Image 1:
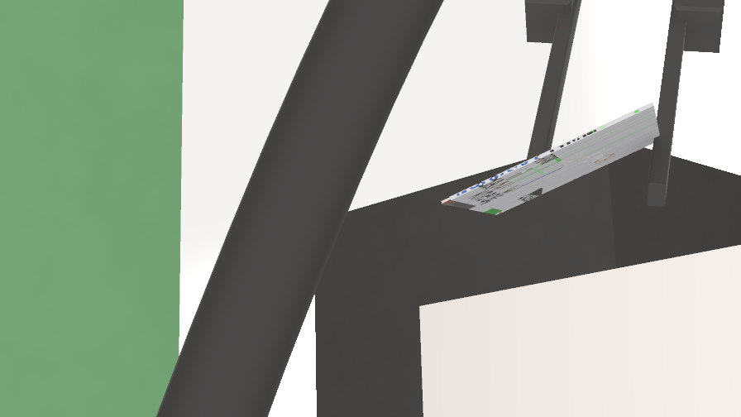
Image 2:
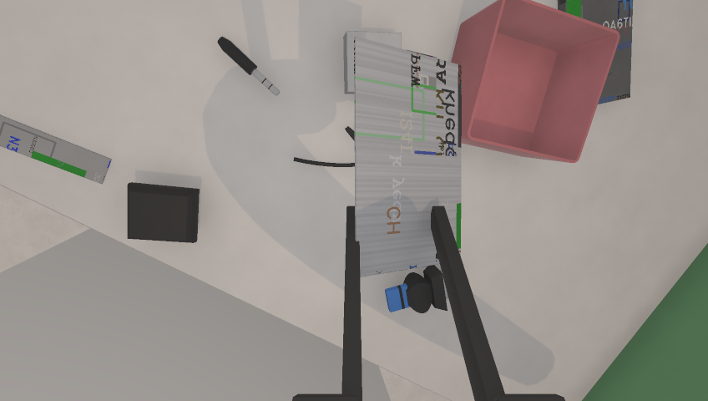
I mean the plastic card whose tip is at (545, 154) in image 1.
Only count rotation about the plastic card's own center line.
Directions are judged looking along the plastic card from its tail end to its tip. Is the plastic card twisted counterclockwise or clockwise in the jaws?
clockwise

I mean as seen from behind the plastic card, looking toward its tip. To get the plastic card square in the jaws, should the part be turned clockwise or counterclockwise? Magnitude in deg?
30 degrees counterclockwise
